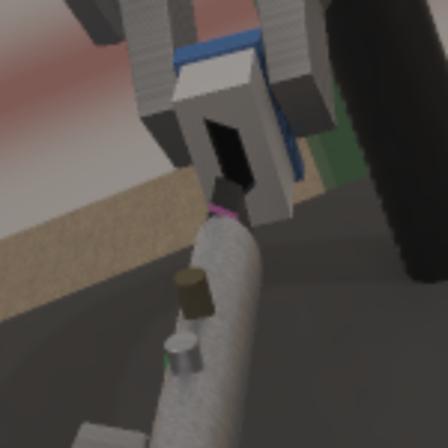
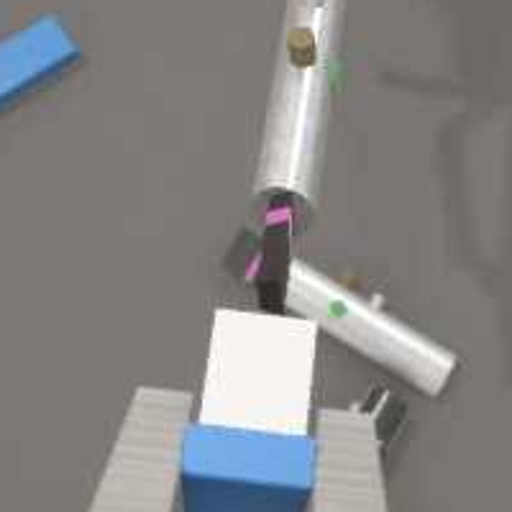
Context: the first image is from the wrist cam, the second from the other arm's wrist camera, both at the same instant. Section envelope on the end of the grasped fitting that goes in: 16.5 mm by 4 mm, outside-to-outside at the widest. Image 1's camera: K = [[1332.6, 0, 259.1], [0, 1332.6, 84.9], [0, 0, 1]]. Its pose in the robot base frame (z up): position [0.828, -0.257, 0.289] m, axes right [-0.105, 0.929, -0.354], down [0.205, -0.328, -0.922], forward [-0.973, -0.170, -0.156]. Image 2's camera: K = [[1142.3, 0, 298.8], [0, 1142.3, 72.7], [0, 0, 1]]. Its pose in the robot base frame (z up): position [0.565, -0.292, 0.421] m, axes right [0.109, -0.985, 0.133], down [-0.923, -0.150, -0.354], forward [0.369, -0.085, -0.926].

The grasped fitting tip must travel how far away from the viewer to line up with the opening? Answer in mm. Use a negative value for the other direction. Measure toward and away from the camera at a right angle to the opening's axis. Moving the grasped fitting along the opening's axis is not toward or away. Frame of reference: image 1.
-5
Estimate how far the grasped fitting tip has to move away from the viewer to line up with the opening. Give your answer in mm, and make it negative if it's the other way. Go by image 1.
-5
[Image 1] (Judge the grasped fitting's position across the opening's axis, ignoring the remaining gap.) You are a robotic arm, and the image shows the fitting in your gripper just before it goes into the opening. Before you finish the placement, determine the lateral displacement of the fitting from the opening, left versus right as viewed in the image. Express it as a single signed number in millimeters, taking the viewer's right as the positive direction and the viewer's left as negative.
+2 mm
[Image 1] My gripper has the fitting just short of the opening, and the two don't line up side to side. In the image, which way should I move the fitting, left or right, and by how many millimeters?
Left, 2 mm
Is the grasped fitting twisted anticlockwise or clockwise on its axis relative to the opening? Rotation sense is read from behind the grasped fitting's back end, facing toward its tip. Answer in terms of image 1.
Clockwise
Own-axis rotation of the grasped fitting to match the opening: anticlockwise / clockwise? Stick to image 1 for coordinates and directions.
Anticlockwise
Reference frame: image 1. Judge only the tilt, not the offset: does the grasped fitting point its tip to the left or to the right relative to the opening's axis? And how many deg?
Right, 1.0 degrees
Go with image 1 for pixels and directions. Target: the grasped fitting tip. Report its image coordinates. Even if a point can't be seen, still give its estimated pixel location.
[237, 212]
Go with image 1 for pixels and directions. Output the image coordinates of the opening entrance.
[232, 160]
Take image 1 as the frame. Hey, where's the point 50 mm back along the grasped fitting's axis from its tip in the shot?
[205, 386]
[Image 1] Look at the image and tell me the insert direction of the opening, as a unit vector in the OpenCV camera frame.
[0.05, -0.40, 0.92]
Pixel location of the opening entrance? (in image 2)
[263, 349]
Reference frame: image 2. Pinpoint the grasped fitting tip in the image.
[269, 297]
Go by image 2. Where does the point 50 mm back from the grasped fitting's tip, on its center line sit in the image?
[307, 54]
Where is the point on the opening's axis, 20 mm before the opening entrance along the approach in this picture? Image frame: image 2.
[277, 233]
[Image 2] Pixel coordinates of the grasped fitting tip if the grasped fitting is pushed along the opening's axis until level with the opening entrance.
[261, 360]
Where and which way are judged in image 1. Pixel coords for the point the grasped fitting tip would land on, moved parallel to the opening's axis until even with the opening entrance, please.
[241, 184]
